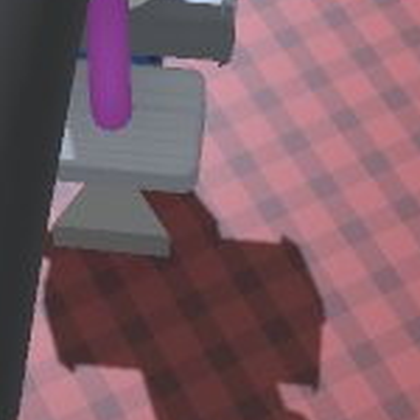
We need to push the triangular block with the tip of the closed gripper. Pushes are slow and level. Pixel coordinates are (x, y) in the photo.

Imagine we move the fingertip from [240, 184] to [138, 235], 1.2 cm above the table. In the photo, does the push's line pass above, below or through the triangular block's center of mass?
Below it

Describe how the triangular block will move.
It slides, and turns clockwise by about 35° (seen from above).
